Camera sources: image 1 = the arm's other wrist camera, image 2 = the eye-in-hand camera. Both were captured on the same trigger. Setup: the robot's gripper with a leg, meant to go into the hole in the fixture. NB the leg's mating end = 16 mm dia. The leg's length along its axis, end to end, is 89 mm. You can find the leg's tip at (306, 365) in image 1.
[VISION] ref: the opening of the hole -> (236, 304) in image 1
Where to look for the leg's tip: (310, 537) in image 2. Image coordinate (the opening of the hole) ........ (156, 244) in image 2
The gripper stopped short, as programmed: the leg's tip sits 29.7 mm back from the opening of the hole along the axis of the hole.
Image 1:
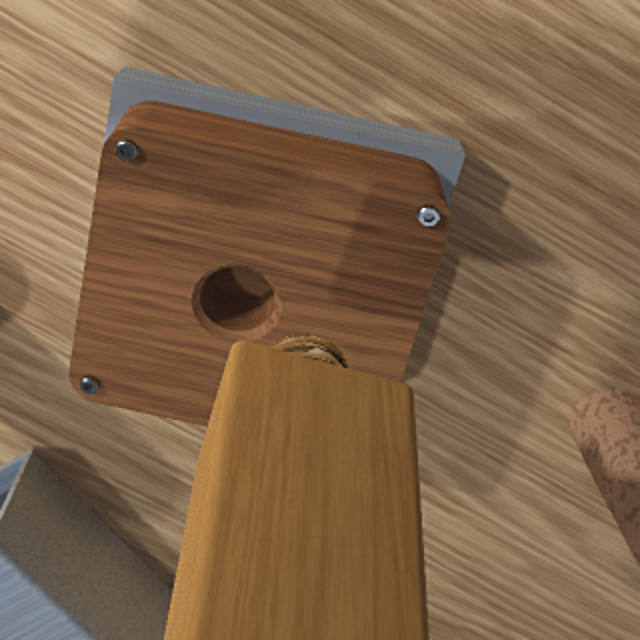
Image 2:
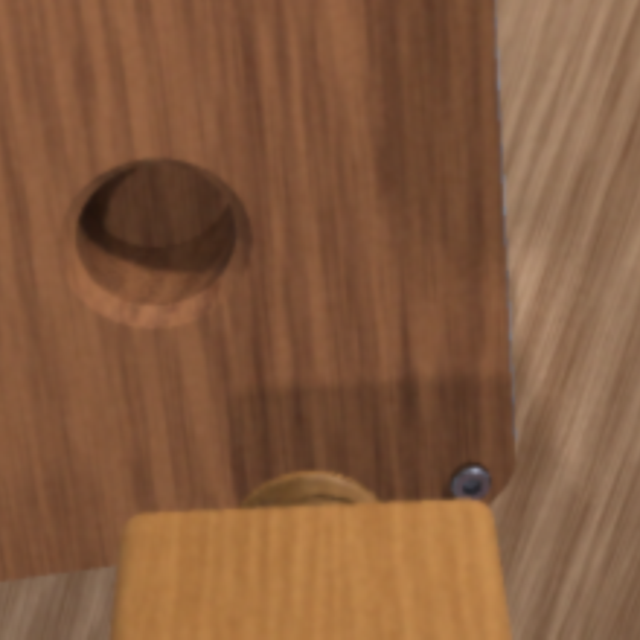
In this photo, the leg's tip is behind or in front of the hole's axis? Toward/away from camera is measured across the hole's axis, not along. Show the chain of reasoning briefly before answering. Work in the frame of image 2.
Image 2: tip at (310, 537), hole at (156, 244)
Image 1: tip at (306, 365), hole at (236, 304)
Let g be the gap along the axis, d the offset away from image 2's camera, and s the offset to the right in image 2
s ≈ 13.9 mm
In image 2 it looks 26.1 mm out along the axis: 0.53 g + 0.85 d - 0.07 s = 26.1
In image 1 it looks 14.6 mm across the axis (right is positive): 1.0 d + 0.09 s = 14.6
Solving: g = 29.7 mm, d = 13.3 mm
So: Behind
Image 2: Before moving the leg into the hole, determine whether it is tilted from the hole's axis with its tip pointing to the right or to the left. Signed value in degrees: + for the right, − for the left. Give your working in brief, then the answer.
Tip at (310, 537)
10 mm back along its center line: (312, 623)
If it were straight, that would be at (320, 624)
The difference has a component of 8.4 px to the left
At about 11.68 px/mm, that's 8.4 / 11.68 = 0.7 mm
Its tail end leans asin(0.7 / 10) = 4° that way, so its tip points to the right
So: 4
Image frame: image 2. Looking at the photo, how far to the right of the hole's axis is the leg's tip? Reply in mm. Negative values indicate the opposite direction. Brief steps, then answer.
Tip at (310, 537), hole at (156, 244)
Gap along the axis ≈ 29.7 mm
Pushed straight in, it lands at (287, 340)
Its miss has a component of 126.1 px to the right
Scale that way ≈ 9.1 px/mm
Offset = 126.1 / 9.1 = 13.9 mm
So: 13.9
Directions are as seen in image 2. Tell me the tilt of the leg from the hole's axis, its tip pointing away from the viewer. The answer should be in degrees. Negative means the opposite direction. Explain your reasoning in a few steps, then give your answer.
If it were straight, the leg would be seen about 43° from end-on
It's seen about 42° from end-on
Its tail end leans 43 - 42 = 1° toward the viewer, so its tip points away from the viewer
So: 1
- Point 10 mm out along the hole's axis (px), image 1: (231, 334)
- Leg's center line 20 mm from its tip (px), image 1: (298, 464)
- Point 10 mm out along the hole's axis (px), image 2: (154, 298)
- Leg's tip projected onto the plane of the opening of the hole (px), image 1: (309, 269)
